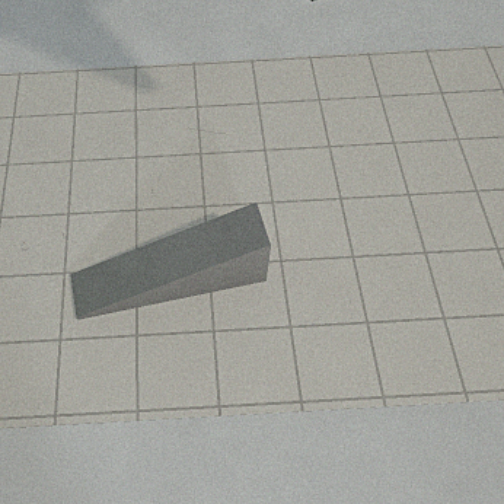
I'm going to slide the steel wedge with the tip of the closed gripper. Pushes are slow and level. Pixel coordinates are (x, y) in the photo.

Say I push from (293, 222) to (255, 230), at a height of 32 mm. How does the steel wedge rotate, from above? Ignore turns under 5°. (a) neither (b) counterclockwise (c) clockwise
a
